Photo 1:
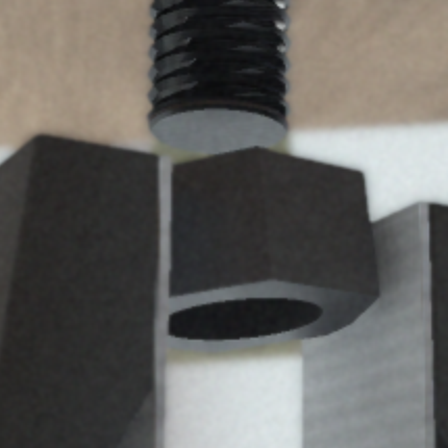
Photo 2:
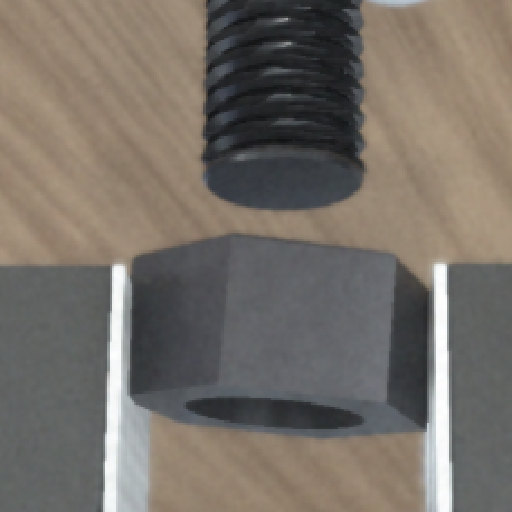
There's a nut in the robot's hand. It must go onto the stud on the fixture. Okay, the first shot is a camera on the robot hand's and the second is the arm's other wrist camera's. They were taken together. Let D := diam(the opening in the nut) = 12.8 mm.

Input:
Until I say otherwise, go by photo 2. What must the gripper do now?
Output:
Swing the nut's rear end 4 degrees to the right and 4 degrees toward the viewer, pivoting on its leading end. Move the nut 2.2 mm toward the viewer. Then guide it straight on.
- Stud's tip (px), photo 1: (218, 132)
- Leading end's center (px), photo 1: (228, 194)
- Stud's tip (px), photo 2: (283, 185)
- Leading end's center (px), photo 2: (286, 273)
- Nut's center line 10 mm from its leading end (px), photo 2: (274, 411)
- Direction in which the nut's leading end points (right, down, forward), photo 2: [0.09, -0.97, 0.21]
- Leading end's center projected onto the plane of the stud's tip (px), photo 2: (286, 196)
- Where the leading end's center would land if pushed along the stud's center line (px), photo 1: (229, 124)
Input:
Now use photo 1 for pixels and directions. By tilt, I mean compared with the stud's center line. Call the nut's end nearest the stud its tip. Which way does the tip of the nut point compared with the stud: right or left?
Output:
Left
